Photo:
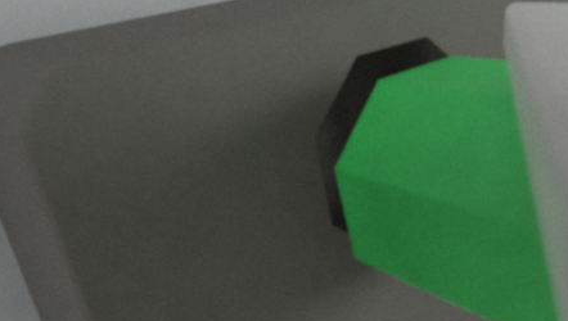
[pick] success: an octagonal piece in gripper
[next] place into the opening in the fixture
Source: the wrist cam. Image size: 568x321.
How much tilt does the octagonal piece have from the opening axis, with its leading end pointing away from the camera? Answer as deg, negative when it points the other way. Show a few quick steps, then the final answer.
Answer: If it were straight, the octagonal piece would be seen about 43° from end-on
It's seen about 41° from end-on
Its tail end leans 43 - 41 = 2° nearer to the camera, so its leading end points further from the camera
=> +2
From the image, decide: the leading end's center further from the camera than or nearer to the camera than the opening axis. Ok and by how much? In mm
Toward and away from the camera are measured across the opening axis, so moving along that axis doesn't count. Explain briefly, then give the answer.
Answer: Leading end at [432, 174], opening at [409, 148]
Gap along the axis ≈ 10.8 mm
Pushed straight in, it lands at [391, 163]
Its miss has a component of 13.3 px nearer to the camera
Scale that way ≈ 4.32 px/mm
Offset = 13.3 / 4.32 = 3.1 mm
=> nearer, 3.1 mm
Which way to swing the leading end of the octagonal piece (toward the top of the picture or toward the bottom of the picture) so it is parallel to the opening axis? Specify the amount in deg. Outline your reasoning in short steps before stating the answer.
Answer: Leading end at [432, 174]
20 mm back along its center line: [518, 196]
If it were straight, that would be at [521, 197]
The difference has a component of 0.1 px toward the bottom of the picture
At about 6.81 px/mm, that's 0.1 / 6.81 = 0.0 mm
Its tail end leans asin(0.0 / 20) = 0° that way
=> 0 degrees
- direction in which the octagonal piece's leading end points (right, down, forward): [-0.66, -0.20, 0.72]
